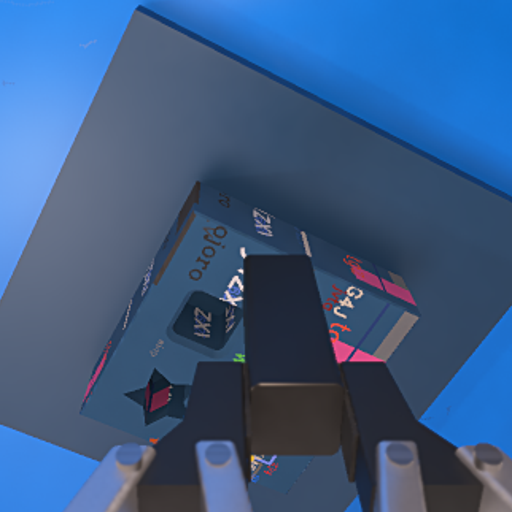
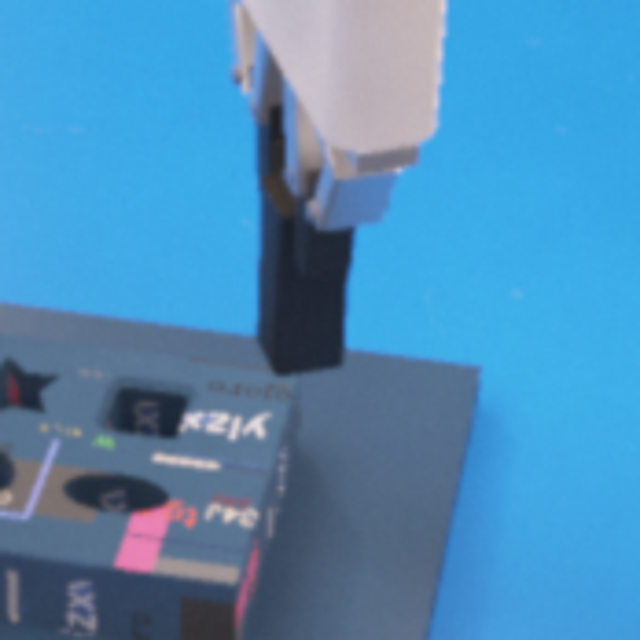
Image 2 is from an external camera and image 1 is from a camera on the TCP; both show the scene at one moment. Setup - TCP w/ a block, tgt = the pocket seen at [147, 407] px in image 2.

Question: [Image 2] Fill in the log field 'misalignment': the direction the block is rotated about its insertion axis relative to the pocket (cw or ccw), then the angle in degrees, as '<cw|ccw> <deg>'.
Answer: ccw 27
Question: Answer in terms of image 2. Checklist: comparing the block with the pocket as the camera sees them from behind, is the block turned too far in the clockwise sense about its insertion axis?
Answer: No
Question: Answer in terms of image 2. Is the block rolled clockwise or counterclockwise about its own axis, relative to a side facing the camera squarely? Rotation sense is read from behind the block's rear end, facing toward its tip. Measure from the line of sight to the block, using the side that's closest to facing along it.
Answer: Counterclockwise
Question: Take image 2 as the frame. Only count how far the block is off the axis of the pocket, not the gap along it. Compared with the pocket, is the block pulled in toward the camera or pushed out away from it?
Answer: Pulled in
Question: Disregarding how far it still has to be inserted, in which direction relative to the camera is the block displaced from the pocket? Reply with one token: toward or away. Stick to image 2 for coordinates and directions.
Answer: toward
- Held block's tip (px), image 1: [276, 283]
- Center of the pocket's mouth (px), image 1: [207, 324]
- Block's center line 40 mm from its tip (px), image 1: [291, 390]
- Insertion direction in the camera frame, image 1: [0.00, -0.33, 0.94]
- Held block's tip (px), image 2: [299, 351]
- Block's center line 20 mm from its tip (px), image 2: [302, 286]
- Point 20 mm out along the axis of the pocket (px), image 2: [147, 345]
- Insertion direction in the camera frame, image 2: [-0.04, 0.78, 0.63]
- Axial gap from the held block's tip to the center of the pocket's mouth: 26 mm
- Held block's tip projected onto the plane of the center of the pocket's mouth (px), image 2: [296, 432]
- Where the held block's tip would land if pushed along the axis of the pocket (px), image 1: [269, 235]
